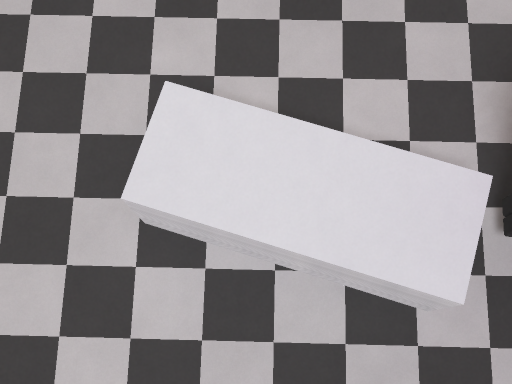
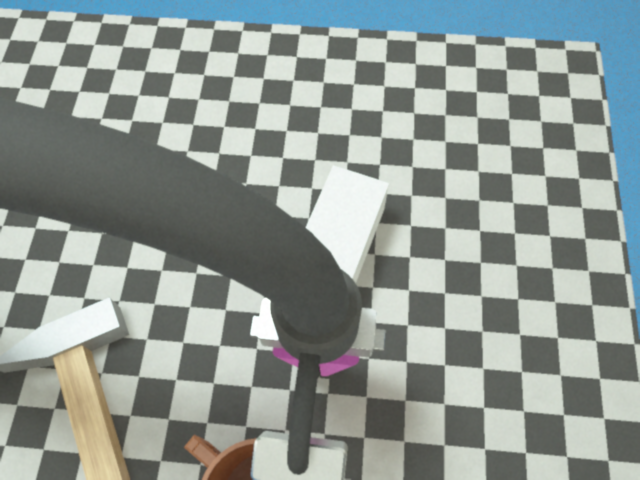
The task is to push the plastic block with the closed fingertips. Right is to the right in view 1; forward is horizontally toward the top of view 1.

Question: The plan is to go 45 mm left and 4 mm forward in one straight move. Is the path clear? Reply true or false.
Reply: false
